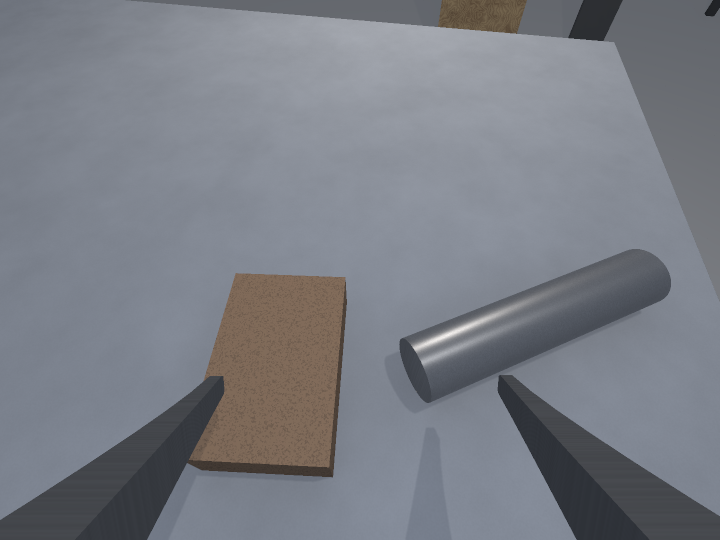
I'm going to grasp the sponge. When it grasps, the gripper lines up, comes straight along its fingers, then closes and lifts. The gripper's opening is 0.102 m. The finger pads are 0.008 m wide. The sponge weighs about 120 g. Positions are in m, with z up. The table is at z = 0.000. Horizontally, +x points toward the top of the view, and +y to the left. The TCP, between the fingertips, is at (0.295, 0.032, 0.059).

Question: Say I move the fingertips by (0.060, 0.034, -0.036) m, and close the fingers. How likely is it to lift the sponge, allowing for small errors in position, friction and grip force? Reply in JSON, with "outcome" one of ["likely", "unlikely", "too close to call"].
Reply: {"outcome": "likely"}
